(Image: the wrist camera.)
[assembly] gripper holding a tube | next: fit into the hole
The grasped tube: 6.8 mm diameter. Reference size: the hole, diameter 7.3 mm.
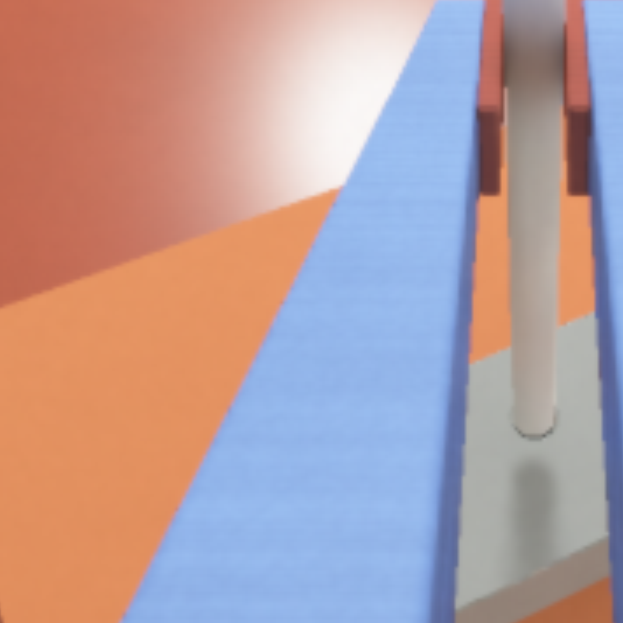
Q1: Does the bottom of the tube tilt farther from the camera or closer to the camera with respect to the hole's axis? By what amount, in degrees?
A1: Farther, 1 degree

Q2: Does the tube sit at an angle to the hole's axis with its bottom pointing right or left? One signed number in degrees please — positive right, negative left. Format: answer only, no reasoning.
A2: 5

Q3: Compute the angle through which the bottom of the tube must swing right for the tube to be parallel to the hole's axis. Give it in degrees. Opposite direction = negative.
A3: -5

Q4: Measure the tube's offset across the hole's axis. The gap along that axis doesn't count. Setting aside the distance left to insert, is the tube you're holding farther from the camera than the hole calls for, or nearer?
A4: Nearer

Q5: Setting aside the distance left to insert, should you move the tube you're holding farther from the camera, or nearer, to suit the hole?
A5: Farther
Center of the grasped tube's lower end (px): x=533, y=416
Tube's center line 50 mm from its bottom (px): x=533, y=244
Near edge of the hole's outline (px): x=530, y=437
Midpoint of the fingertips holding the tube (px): x=533, y=33
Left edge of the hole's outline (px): x=512, y=412
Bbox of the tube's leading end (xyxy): [512, 396, 555, 436]
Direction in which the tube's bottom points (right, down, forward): [0.00, 0.67, 0.74]
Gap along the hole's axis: 6.7 mm
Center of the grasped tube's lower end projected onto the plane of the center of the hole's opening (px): x=529, y=435
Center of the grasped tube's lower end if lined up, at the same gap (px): x=538, y=397
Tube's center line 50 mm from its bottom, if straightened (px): x=569, y=244
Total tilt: 6 degrees
